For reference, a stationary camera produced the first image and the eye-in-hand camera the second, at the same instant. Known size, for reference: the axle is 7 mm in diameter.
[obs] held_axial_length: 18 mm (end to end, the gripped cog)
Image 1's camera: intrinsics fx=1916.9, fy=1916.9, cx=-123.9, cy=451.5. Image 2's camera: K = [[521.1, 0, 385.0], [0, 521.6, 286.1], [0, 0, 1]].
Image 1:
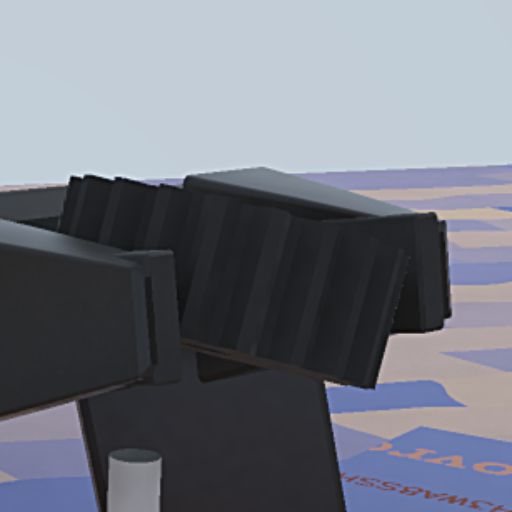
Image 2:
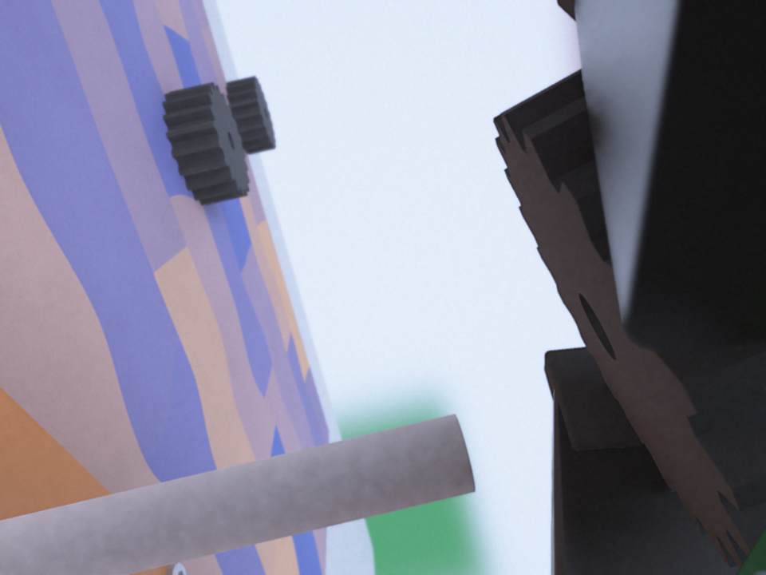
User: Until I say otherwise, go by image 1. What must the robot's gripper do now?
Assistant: Swing the gripped cog's tail end 12 degrees left and 14 degrees to the near side, pivoting on its leading end. Move the gripped cog 8 mm left and 2 mm to the far side. Then guide it straight on.

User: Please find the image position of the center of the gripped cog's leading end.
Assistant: (203, 348)

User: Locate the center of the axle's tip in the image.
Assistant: (135, 455)

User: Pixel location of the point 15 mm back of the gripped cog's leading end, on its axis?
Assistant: (231, 237)

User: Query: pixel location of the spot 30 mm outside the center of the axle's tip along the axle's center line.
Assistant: (144, 237)

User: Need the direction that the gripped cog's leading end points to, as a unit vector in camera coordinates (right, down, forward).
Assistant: [-0.24, 0.97, 0.06]

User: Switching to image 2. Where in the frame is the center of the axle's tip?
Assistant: (464, 451)

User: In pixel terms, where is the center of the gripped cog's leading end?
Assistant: (596, 326)

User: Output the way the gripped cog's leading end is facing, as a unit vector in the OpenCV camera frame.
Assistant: [-0.88, 0.44, 0.20]

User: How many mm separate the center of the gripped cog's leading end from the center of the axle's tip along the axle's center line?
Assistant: 16 mm

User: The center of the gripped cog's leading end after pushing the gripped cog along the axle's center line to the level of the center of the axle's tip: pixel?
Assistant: (441, 362)

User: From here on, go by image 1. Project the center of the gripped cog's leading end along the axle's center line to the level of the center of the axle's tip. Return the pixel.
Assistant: (197, 462)

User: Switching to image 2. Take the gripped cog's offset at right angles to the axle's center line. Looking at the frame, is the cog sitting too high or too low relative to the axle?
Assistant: Too high

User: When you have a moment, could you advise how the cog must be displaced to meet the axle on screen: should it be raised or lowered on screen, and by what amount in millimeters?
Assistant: Lowered, 8 mm
